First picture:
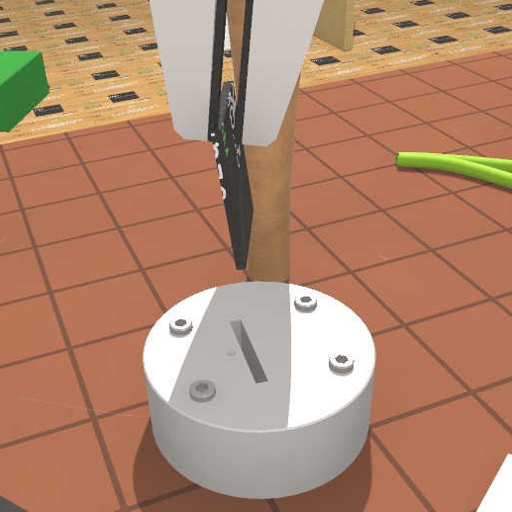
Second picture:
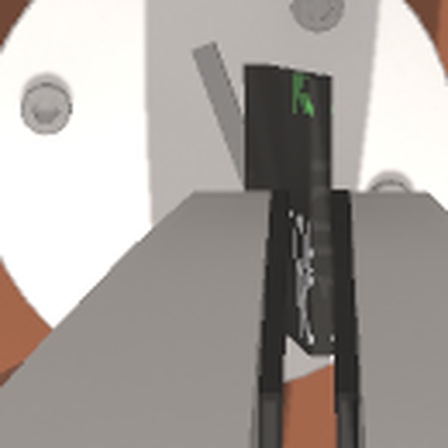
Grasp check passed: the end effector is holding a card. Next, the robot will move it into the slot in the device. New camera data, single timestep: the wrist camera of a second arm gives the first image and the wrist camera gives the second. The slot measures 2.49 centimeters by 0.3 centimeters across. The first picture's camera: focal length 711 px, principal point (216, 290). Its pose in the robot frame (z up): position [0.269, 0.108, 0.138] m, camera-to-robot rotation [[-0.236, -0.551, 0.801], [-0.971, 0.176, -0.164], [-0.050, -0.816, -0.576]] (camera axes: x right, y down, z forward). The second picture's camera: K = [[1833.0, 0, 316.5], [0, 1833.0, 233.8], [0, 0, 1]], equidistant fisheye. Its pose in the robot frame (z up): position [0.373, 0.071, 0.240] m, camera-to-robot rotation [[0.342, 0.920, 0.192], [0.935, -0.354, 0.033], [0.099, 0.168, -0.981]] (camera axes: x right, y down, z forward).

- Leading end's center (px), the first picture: (245, 238)
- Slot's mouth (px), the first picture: (247, 349)
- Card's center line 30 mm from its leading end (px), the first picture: (224, 113)
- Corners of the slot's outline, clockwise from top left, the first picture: (229, 321), (240, 319), (268, 381), (255, 383)
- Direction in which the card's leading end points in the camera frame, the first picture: [0.17, 0.79, 0.59]
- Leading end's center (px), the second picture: (254, 181)
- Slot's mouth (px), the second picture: (239, 143)
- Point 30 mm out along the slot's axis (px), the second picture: (256, 178)
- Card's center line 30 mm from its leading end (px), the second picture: (316, 215)
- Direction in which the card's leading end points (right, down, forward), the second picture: [-0.21, -0.12, 0.97]
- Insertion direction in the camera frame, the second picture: [-0.10, -0.17, 0.98]
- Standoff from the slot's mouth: 33 mm
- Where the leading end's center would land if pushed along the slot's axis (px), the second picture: (236, 143)
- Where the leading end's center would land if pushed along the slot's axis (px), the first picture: (249, 349)
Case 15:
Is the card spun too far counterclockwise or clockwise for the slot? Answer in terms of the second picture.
Clockwise
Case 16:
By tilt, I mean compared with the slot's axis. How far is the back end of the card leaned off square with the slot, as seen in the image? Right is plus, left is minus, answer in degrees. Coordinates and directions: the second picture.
6.5°
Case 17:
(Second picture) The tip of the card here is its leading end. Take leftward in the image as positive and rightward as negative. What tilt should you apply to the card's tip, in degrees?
-6.5°
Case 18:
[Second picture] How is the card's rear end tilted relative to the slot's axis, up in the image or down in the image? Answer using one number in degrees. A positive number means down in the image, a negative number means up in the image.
-2.4
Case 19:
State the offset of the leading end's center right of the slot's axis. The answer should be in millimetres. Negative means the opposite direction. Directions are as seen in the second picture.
0
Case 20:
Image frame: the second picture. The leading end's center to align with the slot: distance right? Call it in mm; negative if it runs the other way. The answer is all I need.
0
